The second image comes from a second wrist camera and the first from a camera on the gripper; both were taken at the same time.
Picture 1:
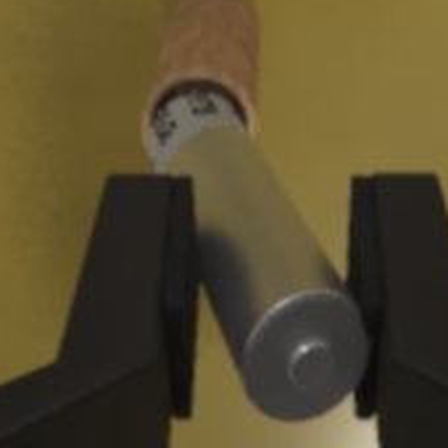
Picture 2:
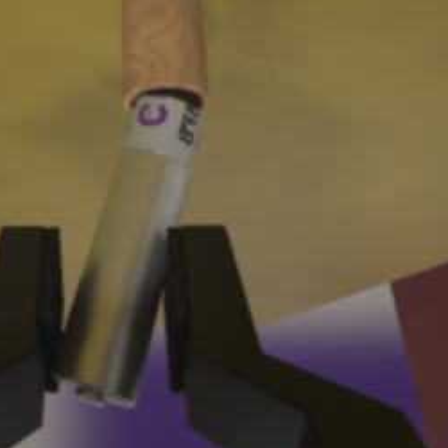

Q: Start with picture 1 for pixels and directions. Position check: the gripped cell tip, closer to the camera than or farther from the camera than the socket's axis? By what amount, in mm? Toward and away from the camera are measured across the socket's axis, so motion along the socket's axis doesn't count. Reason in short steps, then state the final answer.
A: Picture 1: tip at [194, 137], socket at [198, 126]
Picture 2: tip at [170, 111], socket at [166, 103]
Let g be the gap along the axis, d the offset away from picture 1's camera, and s the offset to the right in picture 1
s ≈ -0.4 mm
In picture 1 it looks 1.6 mm out along the axis: 0.42 g + 0.91 d = 1.6
In picture 2 it looks 1.7 mm out along the axis: 0.91 g - 0.39 d - 0.1 s = 1.7
Solving: g = 2.2 mm, d = 0.8 mm
Answer: farther, 0.8 mm
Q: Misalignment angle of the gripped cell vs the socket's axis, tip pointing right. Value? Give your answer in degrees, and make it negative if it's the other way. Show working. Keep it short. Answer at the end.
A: Tip at [194, 137]
50 mm back along its center line: [308, 358]
If it were straight, that would be at [156, 363]
The difference has a component of 151.6 px right
At about 9.85 px/mm, that's 151.6 / 9.85 = 15.4 mm
Its rear end leans asin(15.4 / 50) = 18° that way, so its tip points left
Answer: -18
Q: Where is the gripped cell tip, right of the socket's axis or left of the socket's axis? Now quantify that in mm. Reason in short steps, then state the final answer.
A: Tip at [194, 137], socket at [198, 126]
Gap along the axis ≈ 2.1 mm
Pushed straight in, it lands at [195, 130]
Its miss has a component of 2.7 px left
Scale that way ≈ 6.51 px/mm
Offset = 2.7 / 6.51 = 0.4 mm
Answer: left, 0.4 mm
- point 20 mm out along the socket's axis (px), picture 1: [187, 193]
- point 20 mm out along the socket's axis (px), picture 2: [172, 203]
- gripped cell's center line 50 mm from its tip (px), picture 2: [91, 392]
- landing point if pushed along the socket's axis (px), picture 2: [169, 102]
